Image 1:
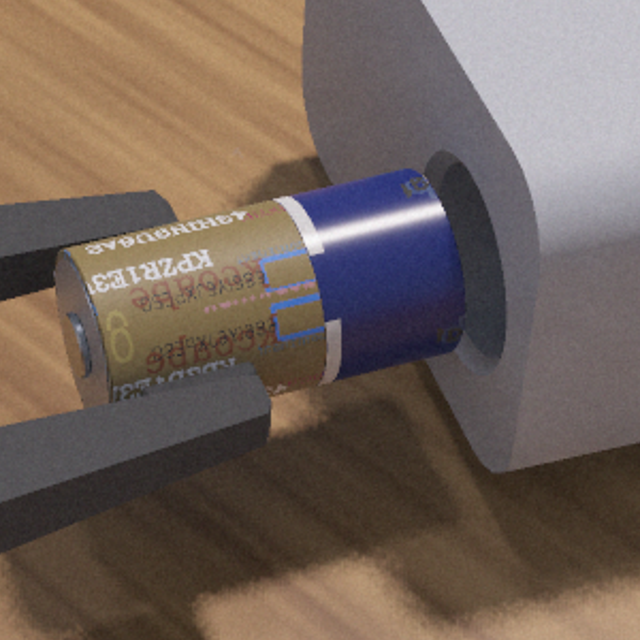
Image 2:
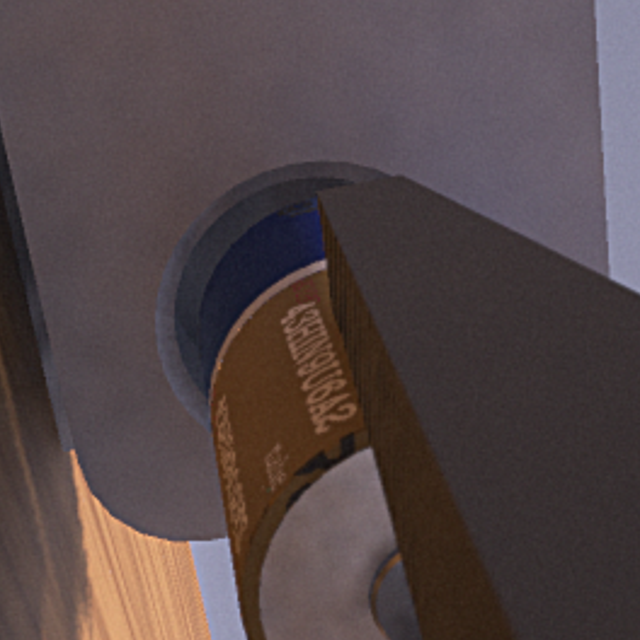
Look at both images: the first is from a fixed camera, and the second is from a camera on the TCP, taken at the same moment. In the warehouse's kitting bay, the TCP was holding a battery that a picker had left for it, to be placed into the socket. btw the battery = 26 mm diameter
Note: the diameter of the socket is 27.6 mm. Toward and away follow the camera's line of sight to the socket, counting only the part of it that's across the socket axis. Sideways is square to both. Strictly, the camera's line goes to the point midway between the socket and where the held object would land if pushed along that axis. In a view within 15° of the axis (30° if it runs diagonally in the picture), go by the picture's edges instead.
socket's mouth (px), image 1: (461, 263)
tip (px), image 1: (428, 260)
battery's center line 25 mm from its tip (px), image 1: (257, 301)
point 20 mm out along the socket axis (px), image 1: (323, 292)
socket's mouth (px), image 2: (312, 319)
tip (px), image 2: (331, 325)
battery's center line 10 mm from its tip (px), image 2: (347, 363)
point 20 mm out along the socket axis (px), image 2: (343, 389)
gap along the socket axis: 4.7 mm
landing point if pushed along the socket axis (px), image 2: (325, 310)
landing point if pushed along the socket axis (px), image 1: (460, 253)

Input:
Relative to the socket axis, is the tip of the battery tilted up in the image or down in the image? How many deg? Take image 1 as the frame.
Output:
up, 1.8°

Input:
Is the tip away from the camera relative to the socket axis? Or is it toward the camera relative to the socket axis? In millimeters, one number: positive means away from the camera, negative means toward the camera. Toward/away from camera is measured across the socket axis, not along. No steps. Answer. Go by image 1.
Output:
-0.5

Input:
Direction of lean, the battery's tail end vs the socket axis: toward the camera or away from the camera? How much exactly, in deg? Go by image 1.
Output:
toward, 1.0°

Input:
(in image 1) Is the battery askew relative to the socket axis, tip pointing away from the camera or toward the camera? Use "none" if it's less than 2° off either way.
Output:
none
